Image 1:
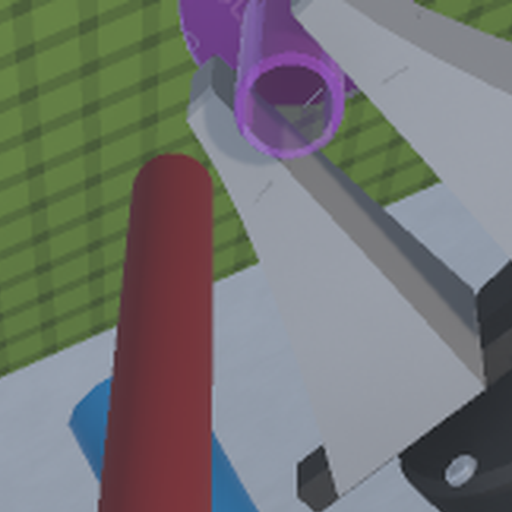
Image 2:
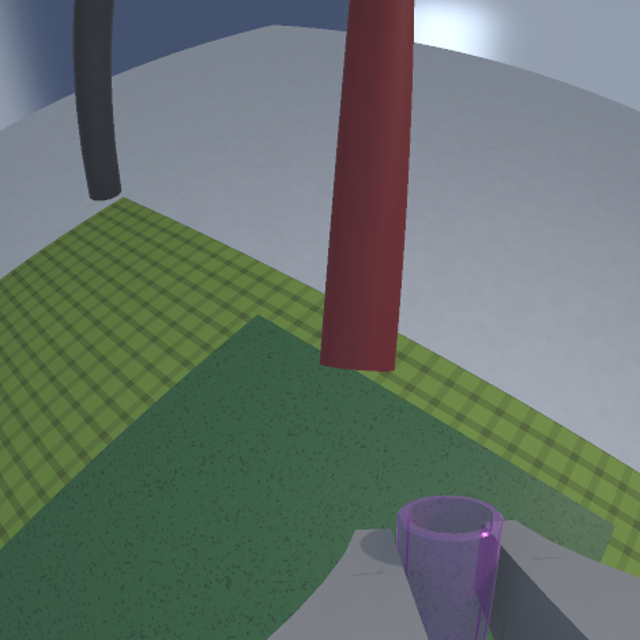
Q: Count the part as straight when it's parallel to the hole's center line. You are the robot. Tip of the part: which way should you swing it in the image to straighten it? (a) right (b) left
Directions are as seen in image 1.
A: a
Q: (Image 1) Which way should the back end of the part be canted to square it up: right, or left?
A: It should be canted left.
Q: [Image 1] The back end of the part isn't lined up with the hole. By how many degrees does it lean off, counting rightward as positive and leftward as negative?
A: +2°
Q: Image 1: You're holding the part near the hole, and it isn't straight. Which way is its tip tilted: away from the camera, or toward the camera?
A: away
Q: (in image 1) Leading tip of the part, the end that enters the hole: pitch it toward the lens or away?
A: Toward the lens
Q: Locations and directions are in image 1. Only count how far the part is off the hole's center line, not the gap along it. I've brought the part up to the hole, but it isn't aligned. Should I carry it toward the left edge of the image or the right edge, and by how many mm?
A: The right edge, 14 mm
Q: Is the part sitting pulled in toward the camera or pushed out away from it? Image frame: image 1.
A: Pushed out away from the camera, 4 mm.
